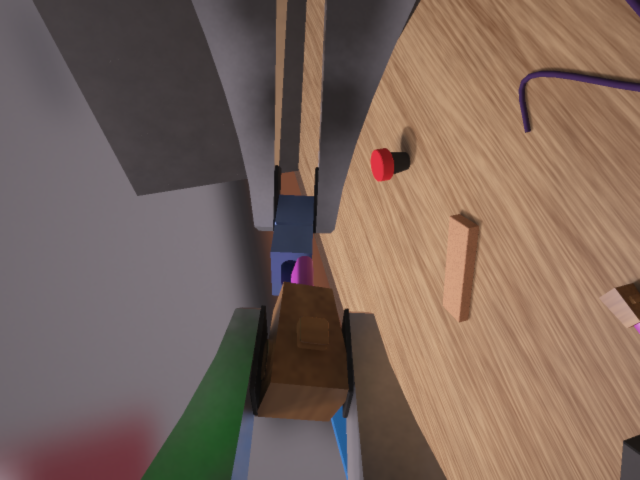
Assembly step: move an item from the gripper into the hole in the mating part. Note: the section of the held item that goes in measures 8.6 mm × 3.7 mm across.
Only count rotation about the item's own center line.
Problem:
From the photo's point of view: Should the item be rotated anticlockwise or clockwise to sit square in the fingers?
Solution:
anticlockwise
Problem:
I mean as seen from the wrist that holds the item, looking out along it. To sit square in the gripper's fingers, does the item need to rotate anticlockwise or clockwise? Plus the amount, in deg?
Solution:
anticlockwise, 13°
